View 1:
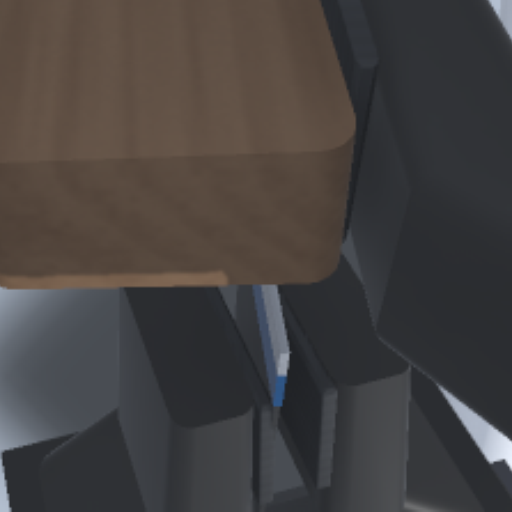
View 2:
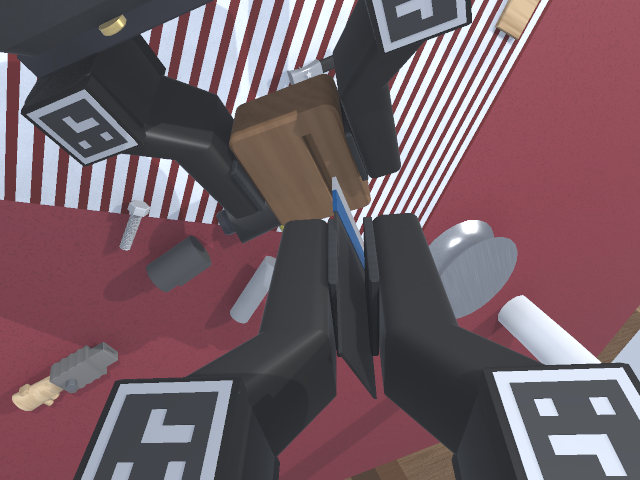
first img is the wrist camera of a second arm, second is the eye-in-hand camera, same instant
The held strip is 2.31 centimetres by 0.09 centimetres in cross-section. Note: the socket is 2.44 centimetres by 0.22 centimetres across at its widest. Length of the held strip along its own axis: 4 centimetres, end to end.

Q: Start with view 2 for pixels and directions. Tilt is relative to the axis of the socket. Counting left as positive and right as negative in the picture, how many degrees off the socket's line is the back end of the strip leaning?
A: 2°
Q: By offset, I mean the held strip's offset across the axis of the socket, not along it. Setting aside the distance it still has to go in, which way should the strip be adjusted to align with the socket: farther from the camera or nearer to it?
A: Farther
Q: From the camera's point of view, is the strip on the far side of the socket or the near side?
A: The near side
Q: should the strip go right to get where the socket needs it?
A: no
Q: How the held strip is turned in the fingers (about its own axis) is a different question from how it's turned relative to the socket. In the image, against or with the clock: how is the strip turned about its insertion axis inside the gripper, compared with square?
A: against the clock
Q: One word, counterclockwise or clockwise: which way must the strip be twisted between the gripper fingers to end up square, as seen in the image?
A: clockwise
